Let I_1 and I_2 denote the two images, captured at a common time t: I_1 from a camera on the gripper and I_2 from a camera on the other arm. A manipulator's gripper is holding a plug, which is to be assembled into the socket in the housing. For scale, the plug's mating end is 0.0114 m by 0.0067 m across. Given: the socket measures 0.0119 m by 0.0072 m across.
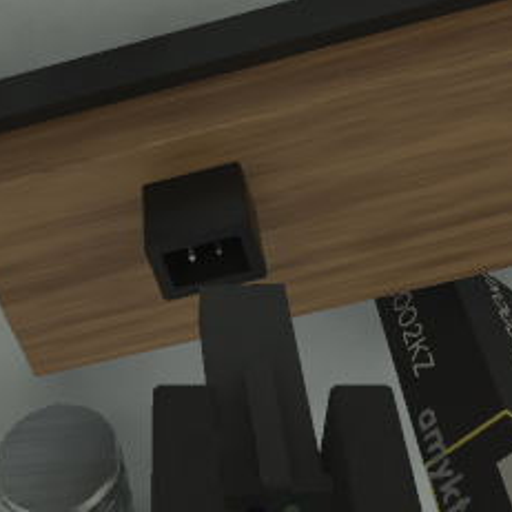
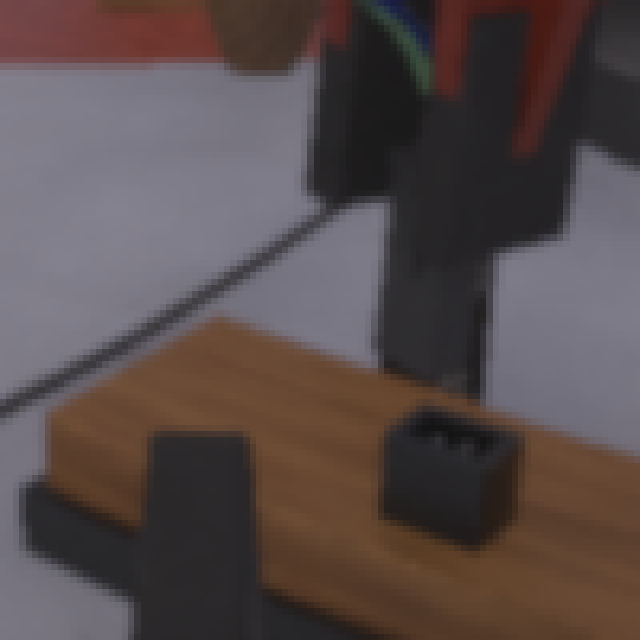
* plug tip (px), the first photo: (240, 299)
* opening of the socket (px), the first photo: (206, 262)
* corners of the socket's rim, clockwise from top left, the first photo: (160, 254), (239, 235), (251, 270), (174, 288)
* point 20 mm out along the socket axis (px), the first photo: (218, 372)
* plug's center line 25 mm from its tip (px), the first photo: (268, 476)
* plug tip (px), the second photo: (418, 361)
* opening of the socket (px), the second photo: (454, 435)
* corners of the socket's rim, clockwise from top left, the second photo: (402, 432), (430, 411), (506, 437), (479, 459)
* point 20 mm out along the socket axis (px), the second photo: (465, 307)
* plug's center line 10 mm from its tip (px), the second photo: (427, 293)
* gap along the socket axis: 11.4 mm
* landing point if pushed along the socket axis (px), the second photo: (413, 433)
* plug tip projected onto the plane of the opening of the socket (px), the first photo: (231, 240)
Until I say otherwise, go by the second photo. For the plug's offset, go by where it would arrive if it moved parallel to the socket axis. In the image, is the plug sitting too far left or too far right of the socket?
Left
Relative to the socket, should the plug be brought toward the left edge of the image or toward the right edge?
It should be brought toward the right edge.
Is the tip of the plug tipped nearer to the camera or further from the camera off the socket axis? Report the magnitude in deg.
nearer, 5°
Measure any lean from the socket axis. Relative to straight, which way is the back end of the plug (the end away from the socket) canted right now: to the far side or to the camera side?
Far side
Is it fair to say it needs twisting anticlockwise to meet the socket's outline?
Yes
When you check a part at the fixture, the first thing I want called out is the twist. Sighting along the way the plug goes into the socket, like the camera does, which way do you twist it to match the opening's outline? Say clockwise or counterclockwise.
counterclockwise
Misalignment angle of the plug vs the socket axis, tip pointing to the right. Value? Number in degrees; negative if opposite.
-3
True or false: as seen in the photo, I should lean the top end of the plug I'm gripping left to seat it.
True
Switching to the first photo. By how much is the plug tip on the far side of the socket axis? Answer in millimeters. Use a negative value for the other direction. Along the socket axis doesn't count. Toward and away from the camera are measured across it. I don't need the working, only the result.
-3.7
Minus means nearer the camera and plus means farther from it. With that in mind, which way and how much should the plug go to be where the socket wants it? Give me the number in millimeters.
+3.7 mm
